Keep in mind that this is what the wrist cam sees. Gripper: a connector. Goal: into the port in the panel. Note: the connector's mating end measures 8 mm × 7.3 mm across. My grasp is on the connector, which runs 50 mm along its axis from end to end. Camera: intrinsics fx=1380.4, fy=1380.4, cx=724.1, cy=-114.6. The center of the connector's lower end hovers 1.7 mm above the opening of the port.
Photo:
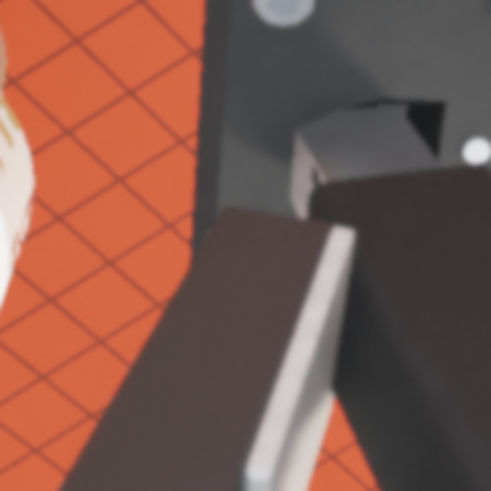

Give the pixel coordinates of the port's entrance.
(388,145)

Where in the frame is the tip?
(342,157)

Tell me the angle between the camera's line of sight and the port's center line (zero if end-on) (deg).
35°

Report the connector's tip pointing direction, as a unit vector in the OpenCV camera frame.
[-0.51, -0.30, 0.81]

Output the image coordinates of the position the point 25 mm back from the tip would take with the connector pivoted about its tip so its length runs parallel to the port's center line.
(331,412)

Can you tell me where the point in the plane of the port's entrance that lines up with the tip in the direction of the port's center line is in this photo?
(342,144)

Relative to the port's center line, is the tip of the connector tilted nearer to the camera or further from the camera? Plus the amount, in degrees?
Further, 7°

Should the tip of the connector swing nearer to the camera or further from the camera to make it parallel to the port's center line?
Nearer

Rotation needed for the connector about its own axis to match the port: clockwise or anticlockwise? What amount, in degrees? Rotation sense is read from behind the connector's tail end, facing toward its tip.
Anticlockwise, 1°

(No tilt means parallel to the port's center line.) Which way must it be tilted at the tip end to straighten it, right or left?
right

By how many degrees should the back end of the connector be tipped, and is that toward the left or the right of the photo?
17°, toward the left.
